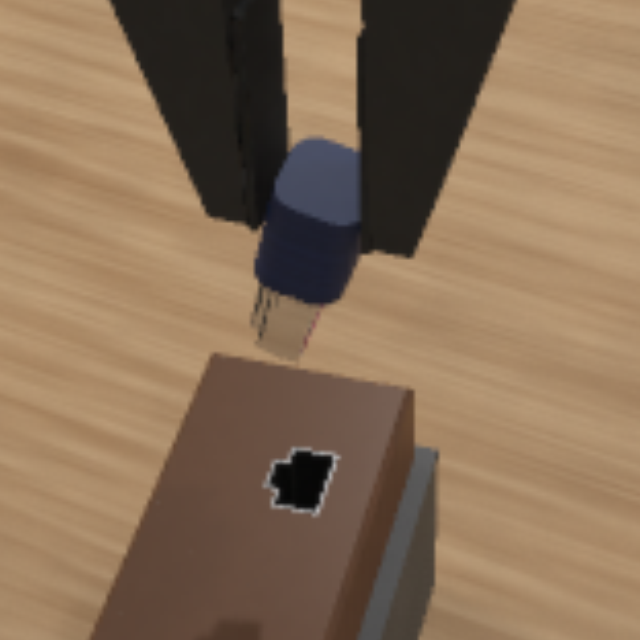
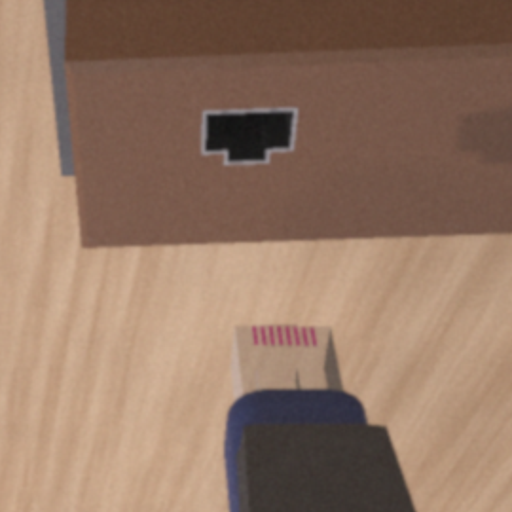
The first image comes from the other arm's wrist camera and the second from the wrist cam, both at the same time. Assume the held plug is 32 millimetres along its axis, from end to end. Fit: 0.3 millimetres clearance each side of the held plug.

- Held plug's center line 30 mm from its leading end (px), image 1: (325, 190)
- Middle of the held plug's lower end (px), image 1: (289, 330)
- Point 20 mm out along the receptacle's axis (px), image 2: (259, 237)
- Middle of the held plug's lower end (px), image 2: (279, 345)
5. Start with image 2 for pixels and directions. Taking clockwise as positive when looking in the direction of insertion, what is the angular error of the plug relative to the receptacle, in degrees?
2.9°
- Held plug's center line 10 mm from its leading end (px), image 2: (288, 399)
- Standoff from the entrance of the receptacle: 37 mm
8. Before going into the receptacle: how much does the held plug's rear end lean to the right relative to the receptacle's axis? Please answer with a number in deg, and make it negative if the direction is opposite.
1.6
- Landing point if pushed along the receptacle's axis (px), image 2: (256, 134)
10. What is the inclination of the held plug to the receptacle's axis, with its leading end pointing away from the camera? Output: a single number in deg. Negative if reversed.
12.7
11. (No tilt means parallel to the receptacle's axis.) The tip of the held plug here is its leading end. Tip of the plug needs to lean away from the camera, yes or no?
No
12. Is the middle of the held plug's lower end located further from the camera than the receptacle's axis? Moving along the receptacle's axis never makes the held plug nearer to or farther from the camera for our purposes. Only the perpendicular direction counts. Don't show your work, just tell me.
Yes
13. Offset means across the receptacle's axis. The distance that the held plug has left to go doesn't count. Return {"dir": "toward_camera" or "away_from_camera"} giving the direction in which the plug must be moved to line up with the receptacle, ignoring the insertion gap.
{"dir": "toward_camera"}
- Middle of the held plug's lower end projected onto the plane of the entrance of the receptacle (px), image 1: (299, 484)
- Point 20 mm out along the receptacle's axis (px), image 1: (300, 400)
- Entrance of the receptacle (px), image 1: (305, 480)
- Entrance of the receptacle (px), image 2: (248, 131)
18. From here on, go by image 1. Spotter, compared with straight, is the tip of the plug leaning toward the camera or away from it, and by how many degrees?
Away from the camera, 4.1°
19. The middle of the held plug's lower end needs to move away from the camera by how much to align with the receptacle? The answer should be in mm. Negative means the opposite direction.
1
